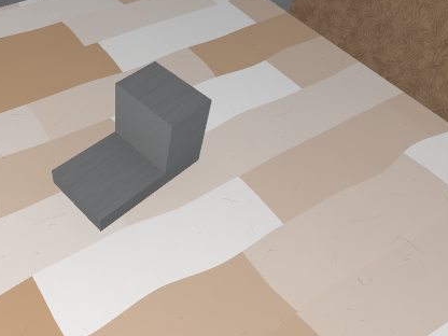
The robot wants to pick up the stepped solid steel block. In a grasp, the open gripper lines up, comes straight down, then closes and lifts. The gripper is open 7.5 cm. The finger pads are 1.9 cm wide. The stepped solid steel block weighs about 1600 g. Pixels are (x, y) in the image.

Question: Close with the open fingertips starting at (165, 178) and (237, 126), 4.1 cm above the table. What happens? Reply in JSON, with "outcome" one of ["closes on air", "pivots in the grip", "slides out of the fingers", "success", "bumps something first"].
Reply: {"outcome": "closes on air"}
